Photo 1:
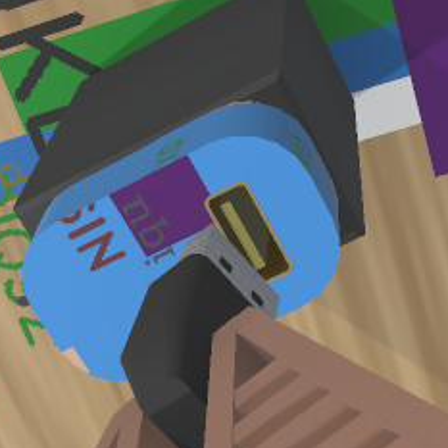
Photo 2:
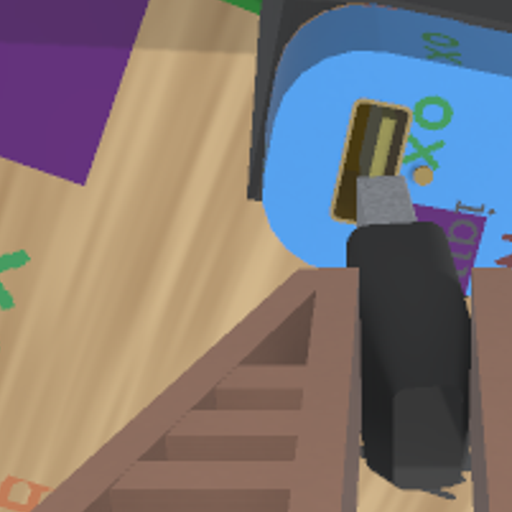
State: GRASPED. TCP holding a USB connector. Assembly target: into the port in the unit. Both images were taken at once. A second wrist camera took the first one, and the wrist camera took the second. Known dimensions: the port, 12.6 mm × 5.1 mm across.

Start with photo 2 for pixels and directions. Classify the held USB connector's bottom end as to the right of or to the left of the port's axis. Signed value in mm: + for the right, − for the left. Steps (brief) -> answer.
Tip at (381, 233), port at (370, 164)
Gap along the axis ≈ 12.0 mm
Pushed straight in, it lands at (376, 177)
Its miss has a component of 4.6 px to the right
Scale that way ≈ 10.08 px/mm
Offset = 4.6 / 10.08 = 0.5 mm
Final answer: 0.5

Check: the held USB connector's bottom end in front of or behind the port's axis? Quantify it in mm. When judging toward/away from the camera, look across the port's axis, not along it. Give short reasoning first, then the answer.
Photo 2: tip at (381, 233), port at (370, 164)
Photo 1: tip at (232, 270), port at (249, 235)
Let g be the gap along the axis, d the offset away from photo 2's camera, and s the offset to the right in photo 2
s ≈ 0.5 mm
In photo 2 it looks 6.3 mm out along the axis: 0.42 g + 0.91 d = 6.3
In photo 1 it looks 4.2 mm out along the axis: 0.39 g - 0.58 d + 0.71 s = 4.2
Solving: g = 12.0 mm, d = 1.4 mm
Final answer: 1.4 mm behind

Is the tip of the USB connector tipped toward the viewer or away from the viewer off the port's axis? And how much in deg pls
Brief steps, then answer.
Tip at (381, 233)
30 mm back along its center line: (423, 418)
If it were straight, that would be at (396, 410)
The difference has a component of 11.1 px away from the viewer
At about 10.73 px/mm, that's 11.1 / 10.73 = 1.0 mm
Its back end leans asin(1.0 / 30) = 2° that way, so its tip points toward the viewer
Final answer: 2 degrees toward

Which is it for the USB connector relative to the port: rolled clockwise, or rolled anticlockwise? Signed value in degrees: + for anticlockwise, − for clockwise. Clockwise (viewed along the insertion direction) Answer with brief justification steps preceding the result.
Across its tip, its midline runs from (357, 234) to (405, 231)
Matched to the port, that would run from (357, 229) to (404, 236)
So it's rolled about 13° anticlockwise
Final answer: 13

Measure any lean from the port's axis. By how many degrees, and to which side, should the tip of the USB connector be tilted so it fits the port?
4° to the right

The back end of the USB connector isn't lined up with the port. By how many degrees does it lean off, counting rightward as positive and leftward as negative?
+4°

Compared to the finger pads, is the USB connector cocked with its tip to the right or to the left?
left

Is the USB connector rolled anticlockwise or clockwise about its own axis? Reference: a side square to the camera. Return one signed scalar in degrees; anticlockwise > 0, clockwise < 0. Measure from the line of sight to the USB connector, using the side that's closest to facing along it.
-11

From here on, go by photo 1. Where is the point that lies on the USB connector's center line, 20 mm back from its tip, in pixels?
(208, 356)

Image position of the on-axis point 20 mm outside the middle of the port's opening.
(241, 307)

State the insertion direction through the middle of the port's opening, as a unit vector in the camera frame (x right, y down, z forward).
[0.06, -0.54, 0.84]

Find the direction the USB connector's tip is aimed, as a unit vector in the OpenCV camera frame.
[0.13, -0.56, 0.82]

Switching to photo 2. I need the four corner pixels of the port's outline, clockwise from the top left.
(358, 101), (409, 111), (382, 225), (332, 216)

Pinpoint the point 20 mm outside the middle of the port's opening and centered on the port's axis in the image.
(378, 260)

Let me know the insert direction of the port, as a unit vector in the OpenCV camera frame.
[-0.06, -0.55, 0.84]

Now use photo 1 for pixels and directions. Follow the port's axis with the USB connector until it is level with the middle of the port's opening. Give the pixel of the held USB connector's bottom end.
(238, 230)
